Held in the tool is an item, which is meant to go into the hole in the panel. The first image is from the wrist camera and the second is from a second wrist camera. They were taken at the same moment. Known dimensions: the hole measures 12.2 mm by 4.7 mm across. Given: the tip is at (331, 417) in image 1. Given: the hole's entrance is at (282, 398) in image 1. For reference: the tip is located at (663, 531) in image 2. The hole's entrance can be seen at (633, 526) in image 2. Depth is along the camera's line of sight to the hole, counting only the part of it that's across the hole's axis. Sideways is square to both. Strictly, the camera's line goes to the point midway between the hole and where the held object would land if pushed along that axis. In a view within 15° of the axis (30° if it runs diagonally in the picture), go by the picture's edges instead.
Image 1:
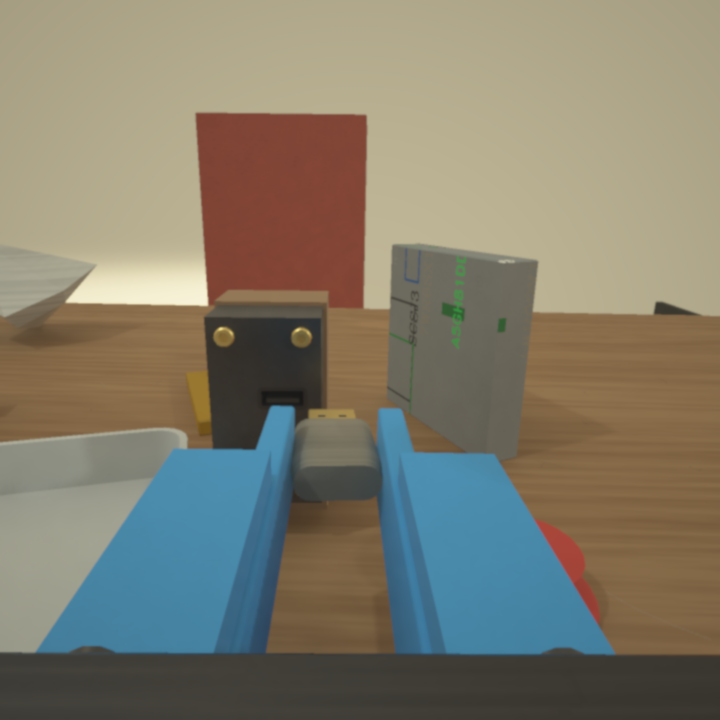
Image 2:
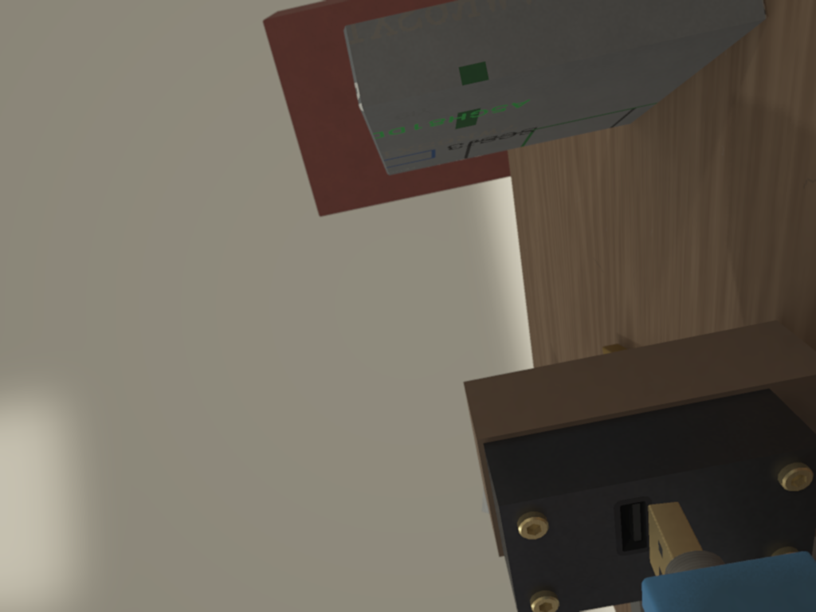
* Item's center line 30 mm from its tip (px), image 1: (336, 462)
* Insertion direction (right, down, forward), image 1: [-0.03, -0.28, 0.96]
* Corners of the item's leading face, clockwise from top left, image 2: (647, 503), (678, 500), (678, 558), (649, 561)
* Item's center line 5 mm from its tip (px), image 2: (674, 557)
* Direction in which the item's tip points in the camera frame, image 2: [0.04, -0.41, 0.91]
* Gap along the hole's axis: 14.4 mm
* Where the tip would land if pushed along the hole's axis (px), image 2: (629, 468)
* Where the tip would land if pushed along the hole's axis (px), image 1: (332, 397)

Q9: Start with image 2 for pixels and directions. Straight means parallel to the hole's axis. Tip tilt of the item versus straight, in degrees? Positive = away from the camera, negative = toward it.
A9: +4°

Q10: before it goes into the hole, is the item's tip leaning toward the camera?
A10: no

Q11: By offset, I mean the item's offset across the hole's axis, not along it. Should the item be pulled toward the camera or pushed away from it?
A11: pushed

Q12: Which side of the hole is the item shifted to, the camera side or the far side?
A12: The camera side, 13.9 mm.

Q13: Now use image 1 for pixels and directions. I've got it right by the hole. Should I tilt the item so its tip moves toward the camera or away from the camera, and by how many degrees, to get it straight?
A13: Tip toward the camera, 5°

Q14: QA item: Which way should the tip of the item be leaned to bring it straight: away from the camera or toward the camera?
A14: The tip should be leaned 5° toward the camera.
